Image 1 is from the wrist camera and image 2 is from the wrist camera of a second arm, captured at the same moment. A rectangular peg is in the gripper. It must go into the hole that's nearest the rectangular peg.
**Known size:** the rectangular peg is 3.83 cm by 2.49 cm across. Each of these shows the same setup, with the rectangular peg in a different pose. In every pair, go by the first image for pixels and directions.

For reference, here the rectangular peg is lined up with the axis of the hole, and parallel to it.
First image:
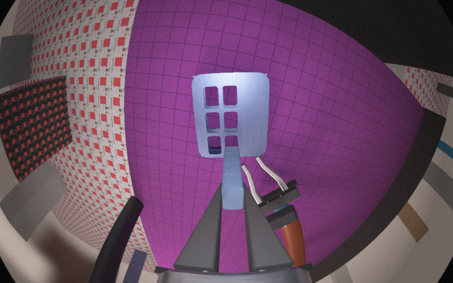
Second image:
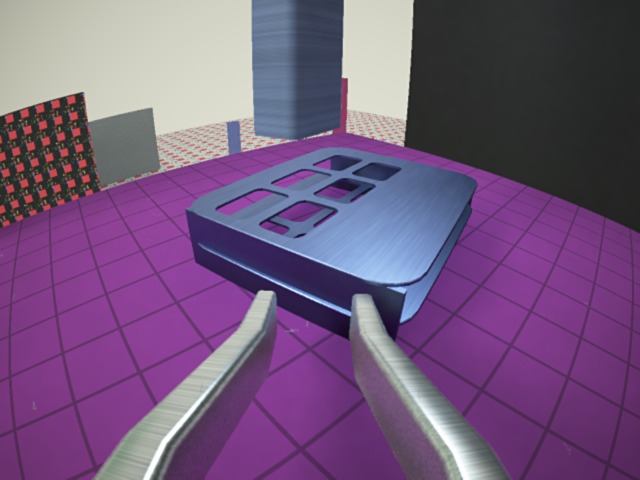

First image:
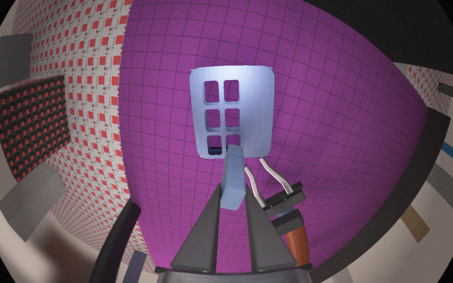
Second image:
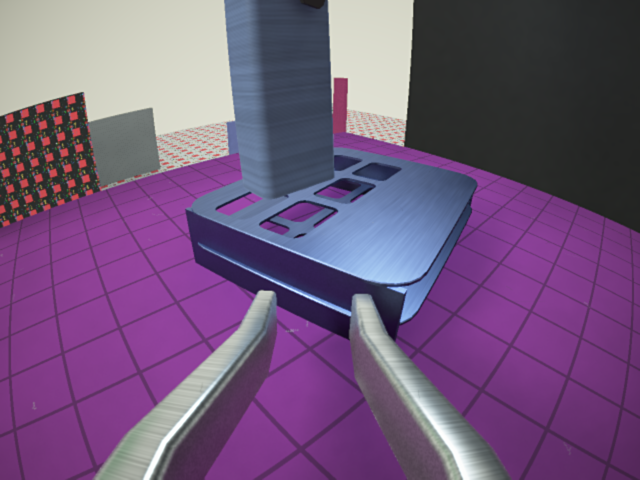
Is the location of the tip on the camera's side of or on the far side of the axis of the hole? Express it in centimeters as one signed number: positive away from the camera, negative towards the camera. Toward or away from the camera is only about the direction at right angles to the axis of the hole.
0.77
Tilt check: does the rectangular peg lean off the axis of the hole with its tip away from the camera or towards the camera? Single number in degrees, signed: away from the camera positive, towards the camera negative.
-2
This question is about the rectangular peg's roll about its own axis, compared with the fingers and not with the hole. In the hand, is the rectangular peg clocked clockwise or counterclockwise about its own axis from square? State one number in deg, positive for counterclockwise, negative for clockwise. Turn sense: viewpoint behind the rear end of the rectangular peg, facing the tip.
-17
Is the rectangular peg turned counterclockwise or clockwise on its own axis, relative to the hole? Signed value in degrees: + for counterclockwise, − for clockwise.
-17
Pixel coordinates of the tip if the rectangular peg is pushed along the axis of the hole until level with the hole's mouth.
[233, 148]
